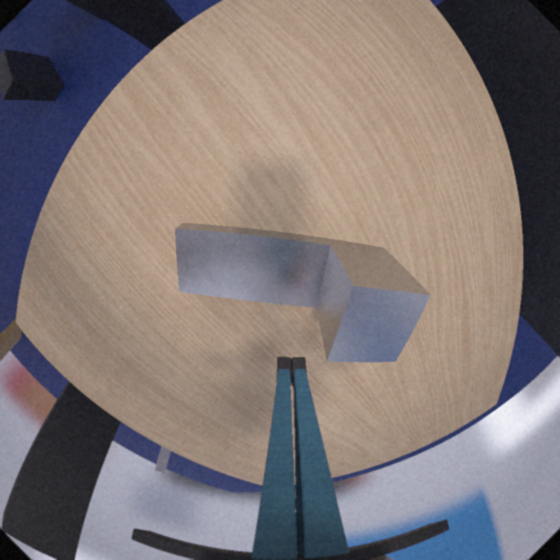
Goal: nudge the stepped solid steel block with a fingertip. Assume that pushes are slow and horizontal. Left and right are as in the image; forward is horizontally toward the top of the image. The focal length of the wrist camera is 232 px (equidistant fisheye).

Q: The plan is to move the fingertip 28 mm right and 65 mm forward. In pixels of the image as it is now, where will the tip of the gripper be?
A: (352, 266)

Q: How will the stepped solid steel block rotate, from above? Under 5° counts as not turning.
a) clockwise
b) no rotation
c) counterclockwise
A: b

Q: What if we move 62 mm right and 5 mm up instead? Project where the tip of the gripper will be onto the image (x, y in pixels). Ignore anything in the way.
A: (385, 362)

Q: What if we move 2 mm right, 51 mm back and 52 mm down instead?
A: (289, 356)

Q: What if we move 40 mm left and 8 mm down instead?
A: (229, 351)

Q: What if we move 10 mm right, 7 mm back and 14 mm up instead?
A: (307, 386)

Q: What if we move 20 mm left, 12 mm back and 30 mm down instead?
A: (263, 343)

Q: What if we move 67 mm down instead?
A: (288, 302)

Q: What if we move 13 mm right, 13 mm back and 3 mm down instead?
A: (309, 371)
